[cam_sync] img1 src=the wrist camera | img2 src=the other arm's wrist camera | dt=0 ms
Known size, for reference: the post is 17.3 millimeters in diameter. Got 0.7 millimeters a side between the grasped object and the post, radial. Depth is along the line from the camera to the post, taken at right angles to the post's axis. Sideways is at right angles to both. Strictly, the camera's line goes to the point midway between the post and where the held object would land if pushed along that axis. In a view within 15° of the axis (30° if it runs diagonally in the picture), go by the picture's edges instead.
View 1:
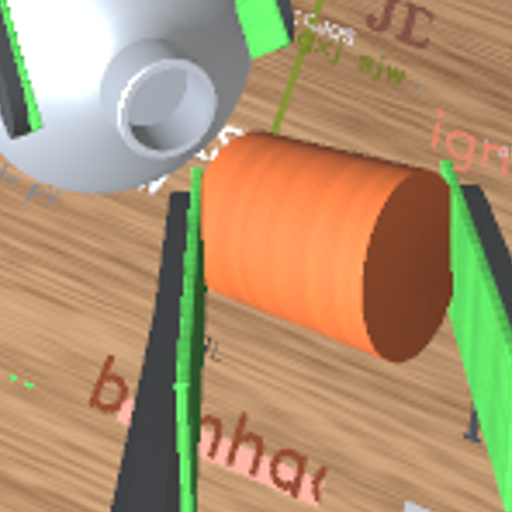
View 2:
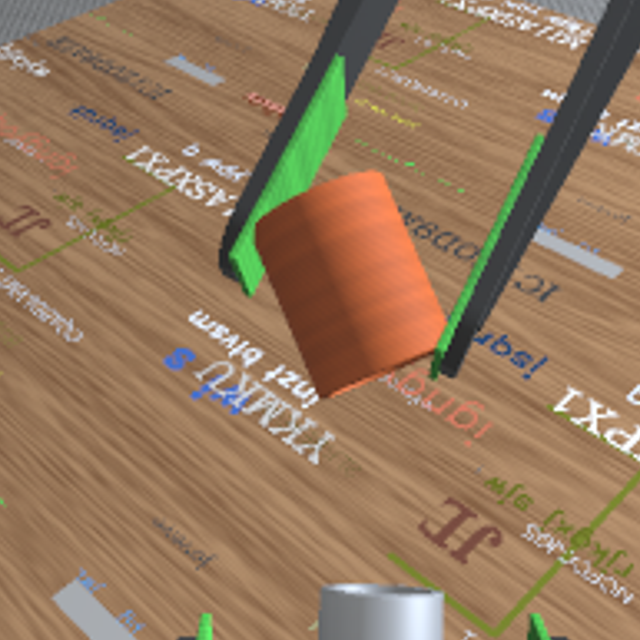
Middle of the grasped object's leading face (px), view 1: (245, 211)
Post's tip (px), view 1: (169, 109)
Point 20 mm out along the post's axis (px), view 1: (215, 162)
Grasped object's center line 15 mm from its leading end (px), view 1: (333, 238)
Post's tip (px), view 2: (381, 589)
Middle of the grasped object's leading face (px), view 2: (387, 371)
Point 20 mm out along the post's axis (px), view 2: (384, 446)
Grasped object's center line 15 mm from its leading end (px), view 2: (347, 278)
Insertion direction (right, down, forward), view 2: [-0.04, 0.99, -0.15]
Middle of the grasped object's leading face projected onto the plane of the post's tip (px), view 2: (382, 588)
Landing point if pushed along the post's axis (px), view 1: (169, 121)
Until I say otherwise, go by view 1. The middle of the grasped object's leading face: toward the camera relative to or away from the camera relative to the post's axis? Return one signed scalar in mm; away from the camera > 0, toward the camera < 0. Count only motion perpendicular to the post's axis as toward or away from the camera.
1.7
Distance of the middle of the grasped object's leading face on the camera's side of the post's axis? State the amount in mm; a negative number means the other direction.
-1.7
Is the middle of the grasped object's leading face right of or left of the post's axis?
Left
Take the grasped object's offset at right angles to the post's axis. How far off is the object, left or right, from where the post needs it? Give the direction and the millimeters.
1.3 mm left
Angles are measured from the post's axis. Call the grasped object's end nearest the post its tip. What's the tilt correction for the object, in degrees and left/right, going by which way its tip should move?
23.6° right
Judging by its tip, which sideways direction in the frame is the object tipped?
Left
